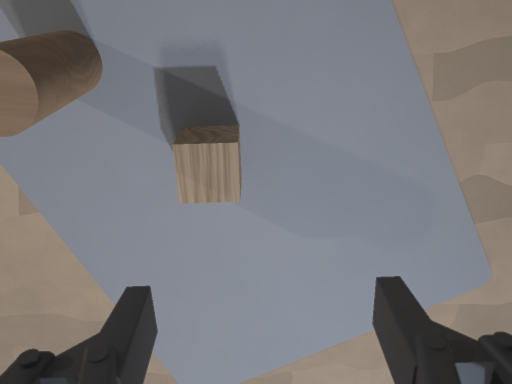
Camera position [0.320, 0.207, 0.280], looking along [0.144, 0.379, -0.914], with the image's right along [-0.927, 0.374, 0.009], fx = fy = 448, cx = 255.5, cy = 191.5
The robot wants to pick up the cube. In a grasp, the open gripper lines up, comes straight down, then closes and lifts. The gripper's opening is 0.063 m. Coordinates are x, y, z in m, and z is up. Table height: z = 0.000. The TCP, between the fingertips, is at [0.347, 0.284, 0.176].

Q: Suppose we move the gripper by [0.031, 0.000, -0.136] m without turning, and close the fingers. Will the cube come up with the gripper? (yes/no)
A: no

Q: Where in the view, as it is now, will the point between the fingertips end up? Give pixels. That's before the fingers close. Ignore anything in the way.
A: [208, 172]

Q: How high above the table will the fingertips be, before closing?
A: 0.040 m
